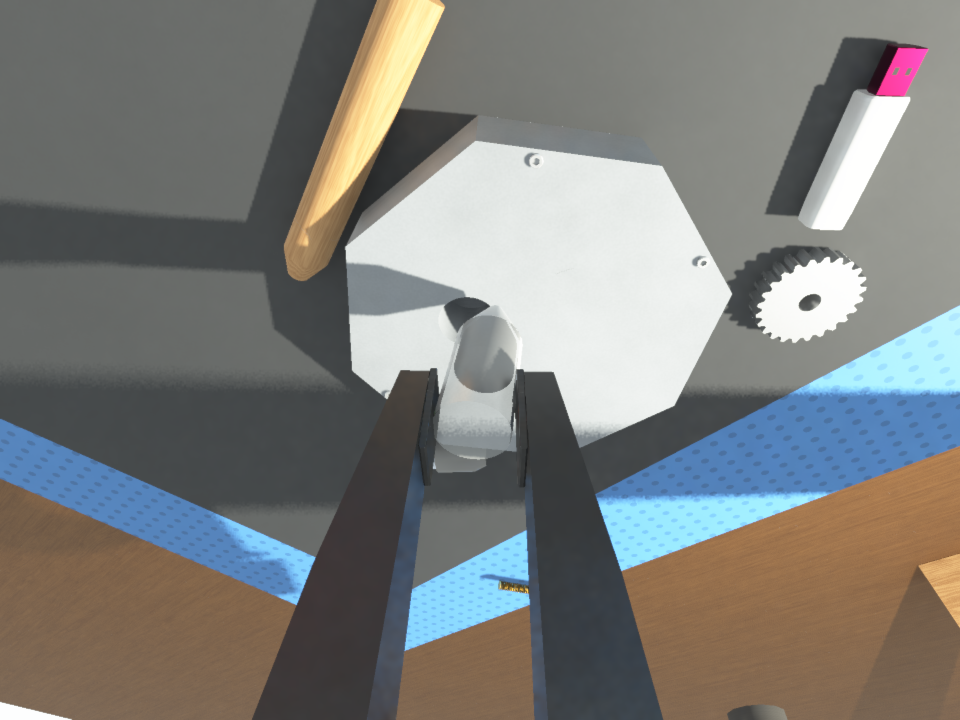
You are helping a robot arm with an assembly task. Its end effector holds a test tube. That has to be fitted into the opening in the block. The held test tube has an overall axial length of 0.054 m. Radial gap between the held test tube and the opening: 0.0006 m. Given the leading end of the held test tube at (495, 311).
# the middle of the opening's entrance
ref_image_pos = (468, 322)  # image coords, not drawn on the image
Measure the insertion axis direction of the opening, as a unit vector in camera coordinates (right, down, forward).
[0.03, -0.64, 0.77]
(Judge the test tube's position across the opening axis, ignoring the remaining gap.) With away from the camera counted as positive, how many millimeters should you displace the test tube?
10.8 mm
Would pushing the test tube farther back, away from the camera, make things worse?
No
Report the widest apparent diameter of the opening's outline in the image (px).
59
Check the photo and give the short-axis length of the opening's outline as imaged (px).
48
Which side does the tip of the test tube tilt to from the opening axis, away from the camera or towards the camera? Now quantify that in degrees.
2° away
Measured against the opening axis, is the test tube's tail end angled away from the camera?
No
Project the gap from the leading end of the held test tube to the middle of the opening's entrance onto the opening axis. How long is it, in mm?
8.6 mm
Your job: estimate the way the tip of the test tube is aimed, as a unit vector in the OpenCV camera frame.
[0.13, -0.61, 0.78]
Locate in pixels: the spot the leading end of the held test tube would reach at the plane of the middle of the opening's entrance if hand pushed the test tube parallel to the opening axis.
(495, 297)
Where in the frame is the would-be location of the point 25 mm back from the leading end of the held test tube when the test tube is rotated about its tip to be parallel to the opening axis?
(495, 360)
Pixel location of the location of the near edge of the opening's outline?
(468, 297)
